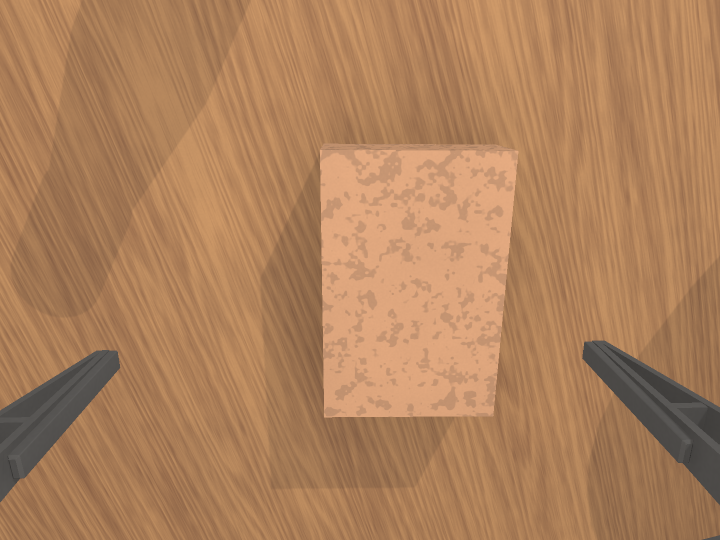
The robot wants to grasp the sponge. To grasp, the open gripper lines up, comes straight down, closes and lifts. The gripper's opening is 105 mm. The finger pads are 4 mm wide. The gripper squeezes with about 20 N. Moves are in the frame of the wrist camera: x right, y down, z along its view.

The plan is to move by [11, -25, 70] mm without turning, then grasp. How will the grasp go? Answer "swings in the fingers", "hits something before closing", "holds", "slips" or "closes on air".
holds

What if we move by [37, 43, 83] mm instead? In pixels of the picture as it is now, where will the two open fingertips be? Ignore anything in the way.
[313, 433] and [586, 427]

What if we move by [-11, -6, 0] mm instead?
[70, 331] and [533, 322]

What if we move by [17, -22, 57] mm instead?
[250, 262] and [562, 257]
